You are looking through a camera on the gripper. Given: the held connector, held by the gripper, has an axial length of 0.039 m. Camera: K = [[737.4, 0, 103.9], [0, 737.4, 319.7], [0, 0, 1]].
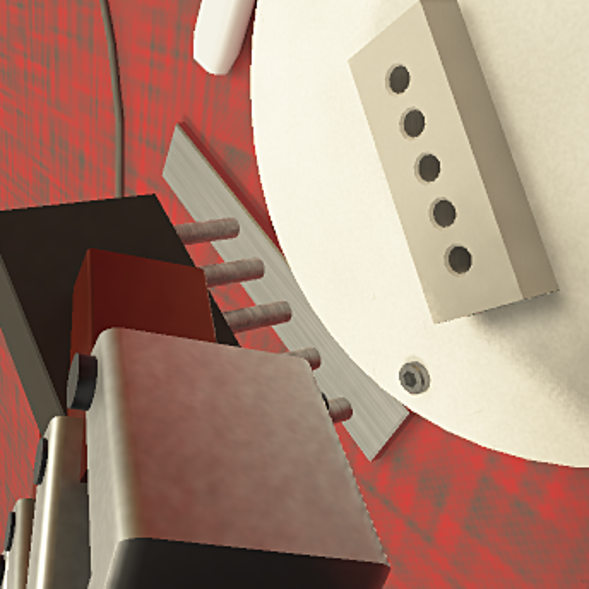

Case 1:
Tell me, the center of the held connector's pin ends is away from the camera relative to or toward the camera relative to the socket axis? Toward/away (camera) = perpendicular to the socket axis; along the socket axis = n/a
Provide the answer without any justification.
toward
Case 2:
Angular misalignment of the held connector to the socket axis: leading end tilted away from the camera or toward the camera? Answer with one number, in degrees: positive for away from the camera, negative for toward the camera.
+2
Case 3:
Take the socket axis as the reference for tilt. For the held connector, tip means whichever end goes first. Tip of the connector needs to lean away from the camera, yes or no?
No
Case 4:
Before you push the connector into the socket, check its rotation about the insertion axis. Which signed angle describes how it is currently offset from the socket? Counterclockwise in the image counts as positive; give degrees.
+23°
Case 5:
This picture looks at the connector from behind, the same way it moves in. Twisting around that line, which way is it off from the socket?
Counterclockwise.
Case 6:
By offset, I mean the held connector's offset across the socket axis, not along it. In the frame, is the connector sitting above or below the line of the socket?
Below
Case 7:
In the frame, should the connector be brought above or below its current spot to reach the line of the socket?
Above
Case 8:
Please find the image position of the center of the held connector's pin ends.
(284, 311)
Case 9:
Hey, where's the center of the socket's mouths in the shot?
(427, 168)
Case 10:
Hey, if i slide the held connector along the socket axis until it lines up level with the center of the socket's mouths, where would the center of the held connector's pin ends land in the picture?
(467, 270)
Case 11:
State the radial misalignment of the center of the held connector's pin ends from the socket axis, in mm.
18 mm
